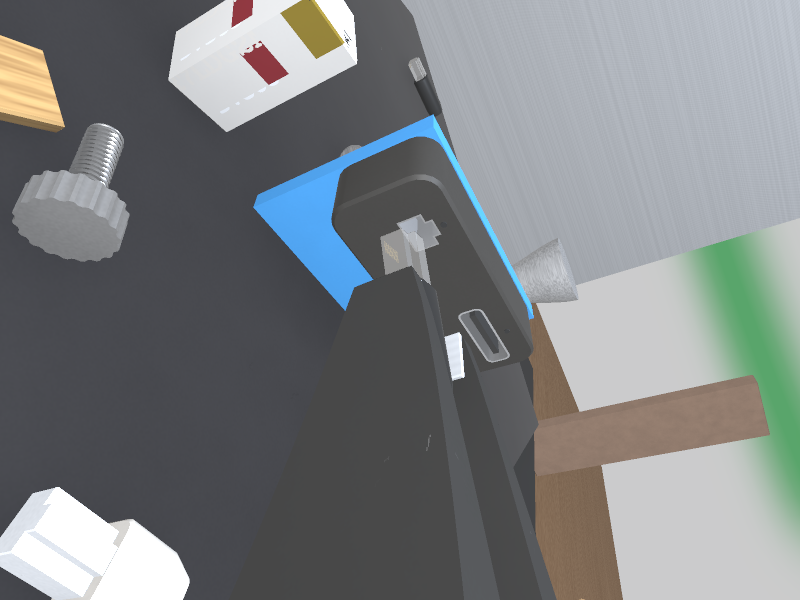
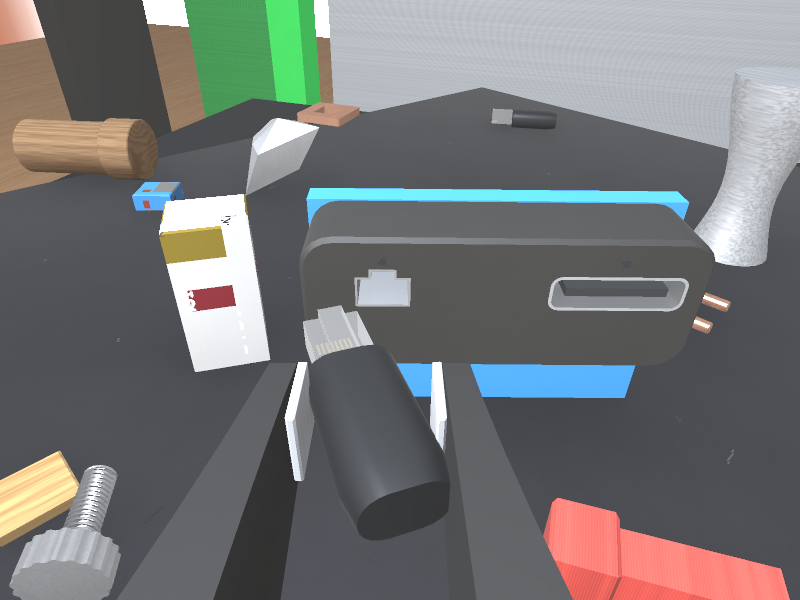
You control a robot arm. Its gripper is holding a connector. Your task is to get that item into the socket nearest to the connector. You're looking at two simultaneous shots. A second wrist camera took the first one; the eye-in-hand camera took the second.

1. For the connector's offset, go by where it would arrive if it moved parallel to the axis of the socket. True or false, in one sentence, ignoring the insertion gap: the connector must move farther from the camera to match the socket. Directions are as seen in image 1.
True, it must move farther from the camera.
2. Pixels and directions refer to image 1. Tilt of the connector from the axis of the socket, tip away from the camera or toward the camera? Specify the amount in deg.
toward, 17°
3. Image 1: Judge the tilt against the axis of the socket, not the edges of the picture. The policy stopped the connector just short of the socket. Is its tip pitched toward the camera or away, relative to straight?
Its tip is pitched toward the camera.
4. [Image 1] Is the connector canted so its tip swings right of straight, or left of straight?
Left
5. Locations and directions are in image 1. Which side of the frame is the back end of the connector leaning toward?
Right
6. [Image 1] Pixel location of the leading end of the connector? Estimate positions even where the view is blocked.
(401, 241)
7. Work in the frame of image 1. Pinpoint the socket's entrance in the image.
(418, 233)
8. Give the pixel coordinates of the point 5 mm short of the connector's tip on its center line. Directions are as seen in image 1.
(403, 256)
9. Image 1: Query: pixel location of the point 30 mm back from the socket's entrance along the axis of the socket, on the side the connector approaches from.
(416, 307)
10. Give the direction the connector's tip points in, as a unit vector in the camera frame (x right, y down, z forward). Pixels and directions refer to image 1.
[-0.13, -0.90, 0.43]
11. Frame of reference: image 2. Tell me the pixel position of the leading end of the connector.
(331, 327)
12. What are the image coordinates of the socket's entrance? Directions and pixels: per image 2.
(382, 292)
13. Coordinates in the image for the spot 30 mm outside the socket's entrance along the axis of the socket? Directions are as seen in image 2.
(378, 378)
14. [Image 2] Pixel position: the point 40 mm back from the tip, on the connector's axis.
(390, 472)
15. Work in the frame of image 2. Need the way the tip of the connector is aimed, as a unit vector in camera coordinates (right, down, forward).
[-0.33, -0.52, 0.78]
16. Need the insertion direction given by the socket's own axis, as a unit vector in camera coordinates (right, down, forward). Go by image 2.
[0.00, -0.56, 0.83]
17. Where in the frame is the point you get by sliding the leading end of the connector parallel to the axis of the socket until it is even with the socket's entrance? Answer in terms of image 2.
(337, 291)
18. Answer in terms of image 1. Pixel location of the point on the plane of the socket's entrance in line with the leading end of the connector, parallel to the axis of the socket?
(402, 208)
